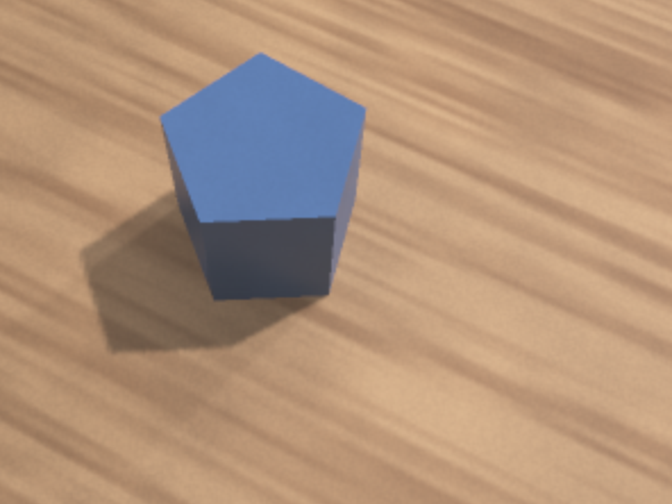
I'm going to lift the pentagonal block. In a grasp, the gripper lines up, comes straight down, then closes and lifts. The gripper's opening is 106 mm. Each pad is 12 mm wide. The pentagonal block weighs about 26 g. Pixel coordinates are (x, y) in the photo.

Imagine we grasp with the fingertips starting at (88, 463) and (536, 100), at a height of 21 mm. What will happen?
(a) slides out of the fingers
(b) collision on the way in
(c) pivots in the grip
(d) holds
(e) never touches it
a
